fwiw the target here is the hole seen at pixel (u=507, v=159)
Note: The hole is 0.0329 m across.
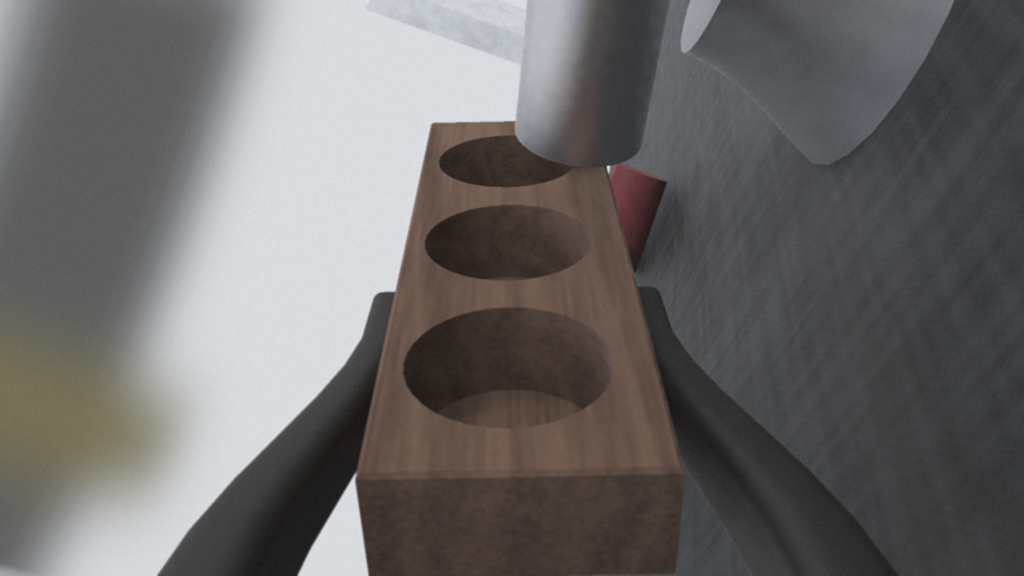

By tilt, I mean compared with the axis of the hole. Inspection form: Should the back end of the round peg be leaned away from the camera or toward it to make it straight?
The back end should be leaned 9° away from the camera.
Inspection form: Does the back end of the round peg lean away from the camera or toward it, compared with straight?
The back end leans 9° toward the camera.
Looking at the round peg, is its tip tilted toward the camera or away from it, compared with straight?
away
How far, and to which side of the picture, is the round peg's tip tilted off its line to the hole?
6° to the left
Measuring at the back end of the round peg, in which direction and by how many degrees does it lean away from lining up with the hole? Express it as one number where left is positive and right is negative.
-6°
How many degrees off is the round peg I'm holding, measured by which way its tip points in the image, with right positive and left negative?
-6°
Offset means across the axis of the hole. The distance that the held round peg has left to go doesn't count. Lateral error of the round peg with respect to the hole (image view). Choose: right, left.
Right
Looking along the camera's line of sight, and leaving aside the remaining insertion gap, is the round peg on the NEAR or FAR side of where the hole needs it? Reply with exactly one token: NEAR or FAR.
FAR
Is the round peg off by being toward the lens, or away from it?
Away from the lens, 9.0 mm.
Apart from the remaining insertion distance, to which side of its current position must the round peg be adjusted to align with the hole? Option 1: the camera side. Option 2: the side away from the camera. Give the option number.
1
